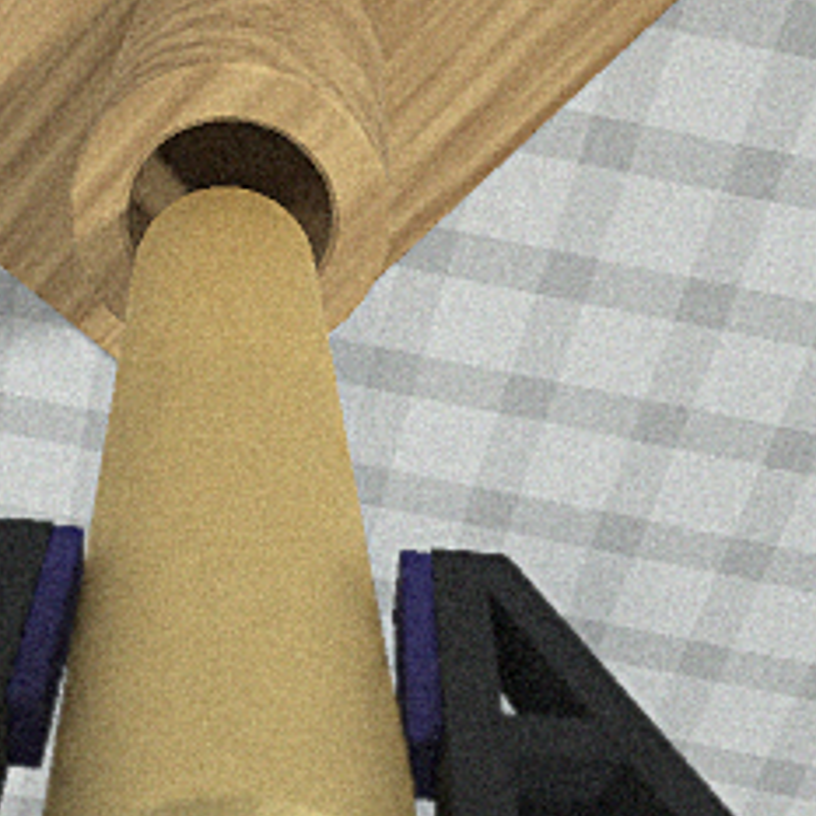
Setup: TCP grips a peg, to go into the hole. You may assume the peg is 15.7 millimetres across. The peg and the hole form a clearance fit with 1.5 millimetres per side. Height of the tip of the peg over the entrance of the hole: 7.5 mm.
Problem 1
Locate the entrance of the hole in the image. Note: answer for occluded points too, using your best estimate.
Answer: [228, 221]
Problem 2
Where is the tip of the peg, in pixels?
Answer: [224, 270]
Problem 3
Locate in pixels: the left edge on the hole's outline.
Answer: [126, 205]
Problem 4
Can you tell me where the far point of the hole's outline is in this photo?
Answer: [214, 313]
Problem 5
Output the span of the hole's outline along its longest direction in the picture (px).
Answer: 206 px
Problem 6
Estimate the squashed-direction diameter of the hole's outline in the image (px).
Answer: 190 px
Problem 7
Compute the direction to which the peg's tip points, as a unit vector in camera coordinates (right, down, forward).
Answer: [0.03, -0.38, 0.93]
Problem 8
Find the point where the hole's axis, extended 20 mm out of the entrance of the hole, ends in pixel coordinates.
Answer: [213, 318]
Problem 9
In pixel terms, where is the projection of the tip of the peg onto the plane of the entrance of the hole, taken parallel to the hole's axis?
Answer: [229, 236]
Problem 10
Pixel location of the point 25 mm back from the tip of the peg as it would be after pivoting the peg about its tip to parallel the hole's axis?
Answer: [202, 410]
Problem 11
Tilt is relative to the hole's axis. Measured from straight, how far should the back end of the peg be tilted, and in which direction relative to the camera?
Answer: 9°, away from the camera
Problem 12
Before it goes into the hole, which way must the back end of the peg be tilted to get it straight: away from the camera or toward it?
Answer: The back end must be tilted 9° away from the camera.
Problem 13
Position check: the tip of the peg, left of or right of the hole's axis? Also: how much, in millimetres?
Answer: 0 mm
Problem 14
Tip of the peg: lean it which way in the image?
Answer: Right
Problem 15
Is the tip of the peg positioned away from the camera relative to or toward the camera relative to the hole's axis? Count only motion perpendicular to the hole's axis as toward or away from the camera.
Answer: away
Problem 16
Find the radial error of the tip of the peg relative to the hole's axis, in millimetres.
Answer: 1 mm
